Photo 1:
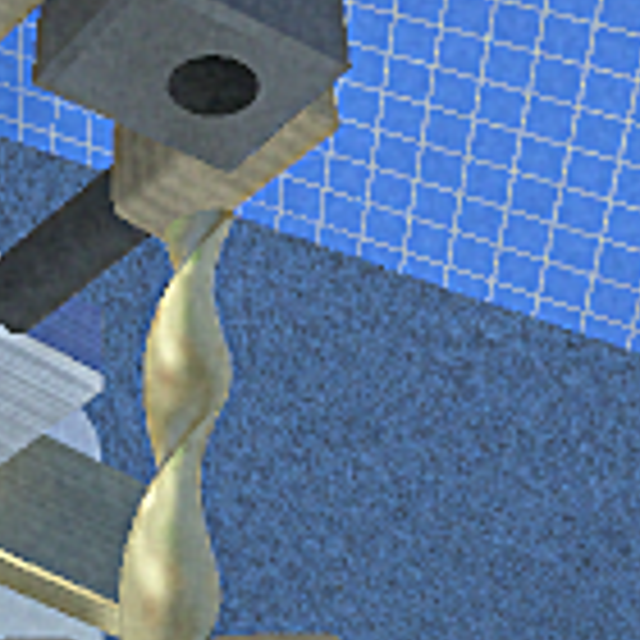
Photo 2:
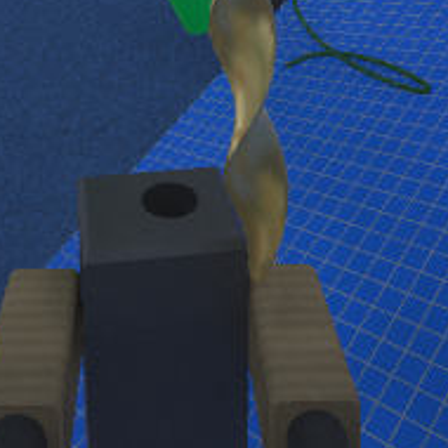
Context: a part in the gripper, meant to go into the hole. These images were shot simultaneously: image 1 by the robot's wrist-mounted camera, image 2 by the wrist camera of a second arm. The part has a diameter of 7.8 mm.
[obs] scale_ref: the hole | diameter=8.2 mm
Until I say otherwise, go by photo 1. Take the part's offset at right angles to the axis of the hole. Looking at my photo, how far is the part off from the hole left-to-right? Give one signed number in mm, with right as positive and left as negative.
-1 mm
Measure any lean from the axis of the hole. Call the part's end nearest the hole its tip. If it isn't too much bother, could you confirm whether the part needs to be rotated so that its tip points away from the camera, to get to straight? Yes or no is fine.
No
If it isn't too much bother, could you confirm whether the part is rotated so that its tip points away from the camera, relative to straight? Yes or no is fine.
Yes
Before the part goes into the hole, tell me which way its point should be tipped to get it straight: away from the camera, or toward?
Toward
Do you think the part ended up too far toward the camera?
No
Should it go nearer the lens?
Yes
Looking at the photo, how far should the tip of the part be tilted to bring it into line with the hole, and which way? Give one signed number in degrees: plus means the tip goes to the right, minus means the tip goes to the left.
-4.2°
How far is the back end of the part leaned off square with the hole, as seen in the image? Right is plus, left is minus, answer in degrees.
-4.2°
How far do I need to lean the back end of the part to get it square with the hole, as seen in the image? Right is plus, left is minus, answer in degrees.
4.2°
